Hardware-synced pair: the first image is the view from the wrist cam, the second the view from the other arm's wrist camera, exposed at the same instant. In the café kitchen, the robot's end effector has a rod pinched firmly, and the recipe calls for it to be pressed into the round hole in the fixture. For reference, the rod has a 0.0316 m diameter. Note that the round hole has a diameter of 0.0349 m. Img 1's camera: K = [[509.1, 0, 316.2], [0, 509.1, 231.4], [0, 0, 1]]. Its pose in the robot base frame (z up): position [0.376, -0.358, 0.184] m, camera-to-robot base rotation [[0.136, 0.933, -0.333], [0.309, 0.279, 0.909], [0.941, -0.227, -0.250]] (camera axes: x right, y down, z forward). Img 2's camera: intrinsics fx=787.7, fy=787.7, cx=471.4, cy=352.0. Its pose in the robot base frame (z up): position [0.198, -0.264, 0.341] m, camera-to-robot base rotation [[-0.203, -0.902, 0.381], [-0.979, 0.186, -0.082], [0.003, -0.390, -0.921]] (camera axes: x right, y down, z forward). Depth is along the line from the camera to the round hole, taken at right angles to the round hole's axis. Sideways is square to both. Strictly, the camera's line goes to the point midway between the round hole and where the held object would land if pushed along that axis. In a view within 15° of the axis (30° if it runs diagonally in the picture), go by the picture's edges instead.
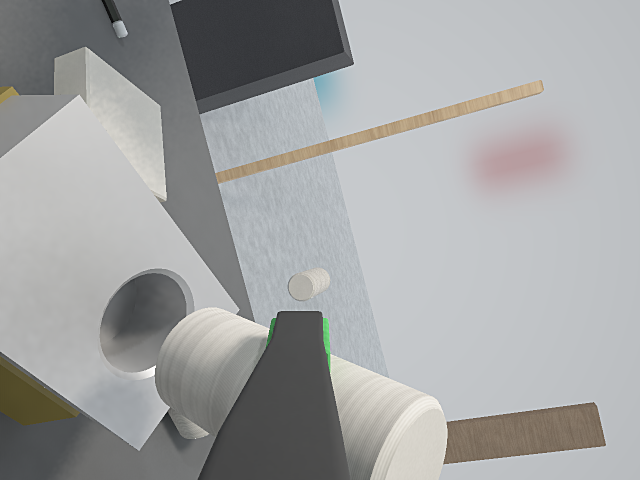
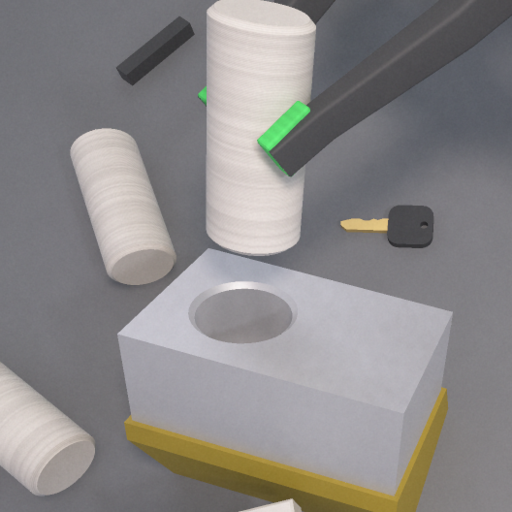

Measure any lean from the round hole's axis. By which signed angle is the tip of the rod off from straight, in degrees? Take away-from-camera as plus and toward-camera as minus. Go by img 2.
-2°
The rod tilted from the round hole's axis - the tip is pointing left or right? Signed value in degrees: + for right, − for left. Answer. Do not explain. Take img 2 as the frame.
-4
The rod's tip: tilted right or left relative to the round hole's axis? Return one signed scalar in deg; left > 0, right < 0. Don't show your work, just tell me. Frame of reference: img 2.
4
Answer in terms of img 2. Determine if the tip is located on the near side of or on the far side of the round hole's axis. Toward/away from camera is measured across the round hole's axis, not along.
far side
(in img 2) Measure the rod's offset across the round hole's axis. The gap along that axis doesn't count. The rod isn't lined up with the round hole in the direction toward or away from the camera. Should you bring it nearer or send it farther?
Nearer
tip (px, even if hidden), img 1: (197, 356)
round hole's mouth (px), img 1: (150, 324)
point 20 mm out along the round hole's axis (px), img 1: (188, 339)
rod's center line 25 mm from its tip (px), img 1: (253, 386)
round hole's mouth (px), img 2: (244, 310)
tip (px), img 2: (253, 236)
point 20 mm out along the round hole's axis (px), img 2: (241, 265)
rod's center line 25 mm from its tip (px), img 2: (256, 169)
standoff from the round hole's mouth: 30 mm
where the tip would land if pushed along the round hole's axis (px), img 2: (256, 306)
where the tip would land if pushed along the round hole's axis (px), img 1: (137, 330)
